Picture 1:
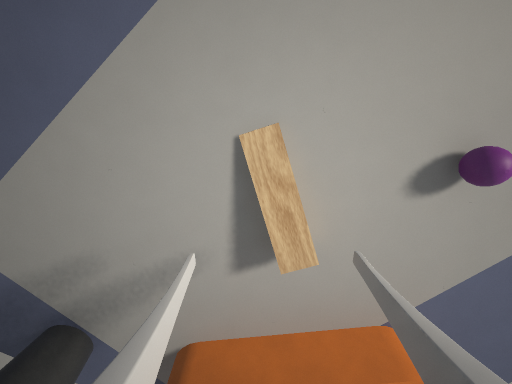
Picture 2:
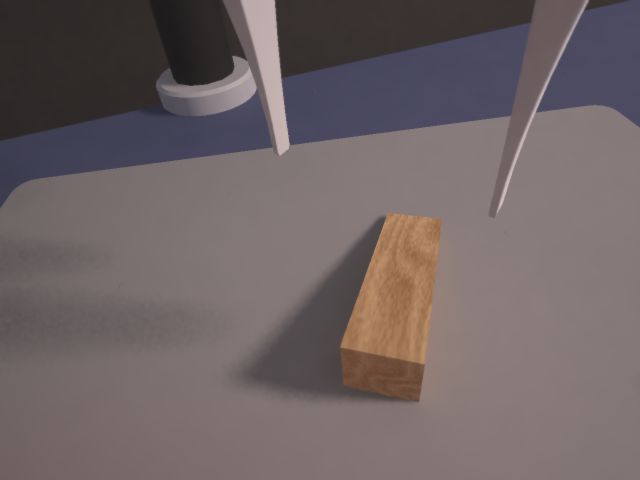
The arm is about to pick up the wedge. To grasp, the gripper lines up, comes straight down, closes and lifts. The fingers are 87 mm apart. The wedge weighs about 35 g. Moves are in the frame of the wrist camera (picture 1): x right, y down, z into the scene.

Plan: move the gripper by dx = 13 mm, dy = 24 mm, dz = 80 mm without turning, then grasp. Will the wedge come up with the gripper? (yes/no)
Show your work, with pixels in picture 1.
Open fingertips: [233, 259] and [329, 257]
Their height above the table: 6 mm
Way in: clear.
The fingers overlap it by 23 mm from their tips.
They meet a corner or a slope.
That's too steep for friction to hold.
Answer: no

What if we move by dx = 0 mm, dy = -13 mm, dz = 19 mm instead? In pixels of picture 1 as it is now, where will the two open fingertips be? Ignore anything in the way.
[203, 229] and [340, 227]

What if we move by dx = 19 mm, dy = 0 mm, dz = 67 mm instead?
[238, 234] and [340, 233]
